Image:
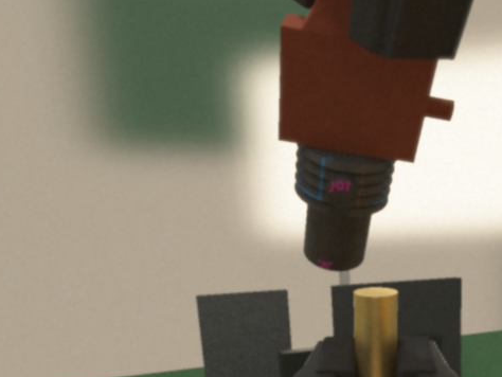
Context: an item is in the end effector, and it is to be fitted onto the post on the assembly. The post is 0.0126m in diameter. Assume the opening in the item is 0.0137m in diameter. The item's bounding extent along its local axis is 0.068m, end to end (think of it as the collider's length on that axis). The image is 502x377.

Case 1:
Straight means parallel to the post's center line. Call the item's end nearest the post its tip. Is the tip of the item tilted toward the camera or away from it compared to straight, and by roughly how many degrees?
Away from the camera, 27.3°
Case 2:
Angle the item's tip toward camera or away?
toward
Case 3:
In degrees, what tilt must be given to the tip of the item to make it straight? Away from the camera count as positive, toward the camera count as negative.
-27.3°
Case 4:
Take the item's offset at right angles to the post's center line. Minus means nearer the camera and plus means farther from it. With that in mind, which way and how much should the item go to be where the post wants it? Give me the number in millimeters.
-2.4 mm
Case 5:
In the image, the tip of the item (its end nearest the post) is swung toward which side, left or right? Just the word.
left
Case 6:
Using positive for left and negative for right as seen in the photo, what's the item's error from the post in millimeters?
+11.7 mm
